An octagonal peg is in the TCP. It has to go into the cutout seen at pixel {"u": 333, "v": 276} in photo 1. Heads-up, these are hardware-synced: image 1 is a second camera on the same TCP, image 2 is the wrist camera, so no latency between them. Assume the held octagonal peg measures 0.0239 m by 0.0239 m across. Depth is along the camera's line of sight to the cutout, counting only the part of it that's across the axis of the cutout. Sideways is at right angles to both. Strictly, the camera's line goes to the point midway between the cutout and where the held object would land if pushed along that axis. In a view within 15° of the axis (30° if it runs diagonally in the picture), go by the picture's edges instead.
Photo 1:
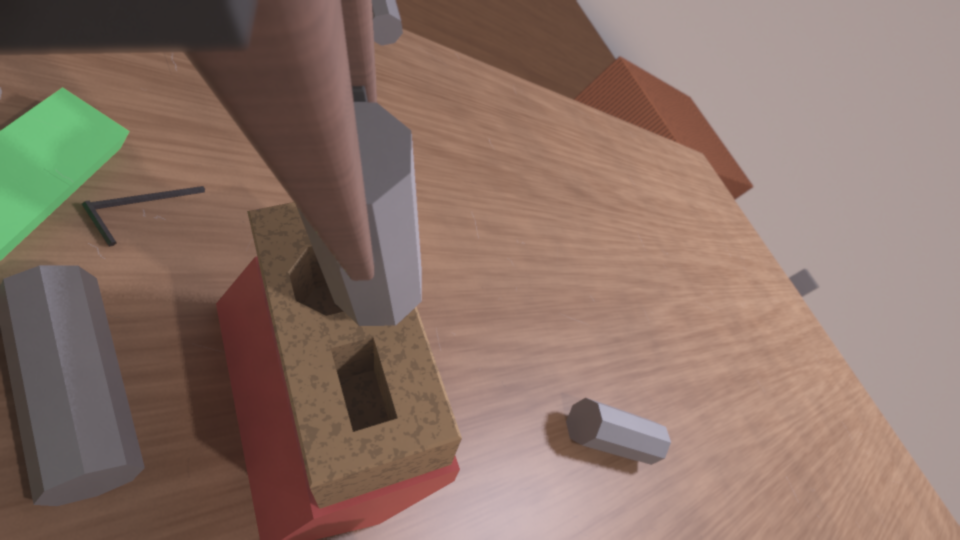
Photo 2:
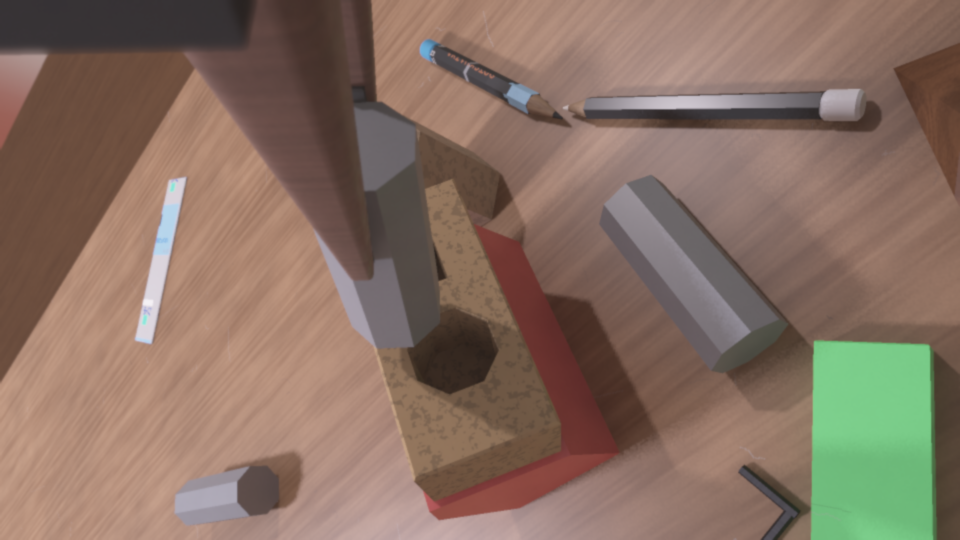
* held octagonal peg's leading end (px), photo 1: (378, 286)
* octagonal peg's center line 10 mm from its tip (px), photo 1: (375, 270)
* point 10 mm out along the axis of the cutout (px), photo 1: (331, 259)
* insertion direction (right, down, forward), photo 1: [-0.14, 0.49, 0.86]
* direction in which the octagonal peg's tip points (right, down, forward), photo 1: [-0.05, 0.43, 0.90]
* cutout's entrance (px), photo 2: (452, 349)
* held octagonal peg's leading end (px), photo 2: (396, 308)
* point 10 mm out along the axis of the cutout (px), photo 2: (447, 335)
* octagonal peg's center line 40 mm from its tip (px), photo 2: (372, 217)
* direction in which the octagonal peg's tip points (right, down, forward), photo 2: [0.02, 0.55, 0.83]
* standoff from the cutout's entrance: 11 mm
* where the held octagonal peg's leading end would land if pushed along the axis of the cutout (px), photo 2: (405, 325)
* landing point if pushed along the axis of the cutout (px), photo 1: (378, 303)

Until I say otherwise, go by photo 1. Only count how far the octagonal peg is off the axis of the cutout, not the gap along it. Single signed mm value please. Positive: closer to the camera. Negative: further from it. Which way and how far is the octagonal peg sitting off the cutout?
10

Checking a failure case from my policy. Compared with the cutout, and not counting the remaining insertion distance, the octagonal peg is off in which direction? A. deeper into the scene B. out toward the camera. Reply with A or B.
B

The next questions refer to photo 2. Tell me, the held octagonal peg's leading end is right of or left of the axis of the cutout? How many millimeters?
left, 10 mm
